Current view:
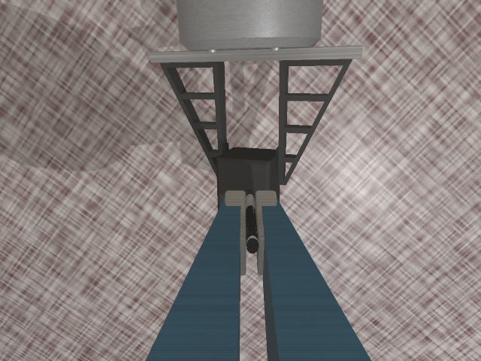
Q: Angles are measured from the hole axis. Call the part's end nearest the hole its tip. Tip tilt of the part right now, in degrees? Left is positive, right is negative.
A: +18°
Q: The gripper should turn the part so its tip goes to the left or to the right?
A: So the tip goes to the right.
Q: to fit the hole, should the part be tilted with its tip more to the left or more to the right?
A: right
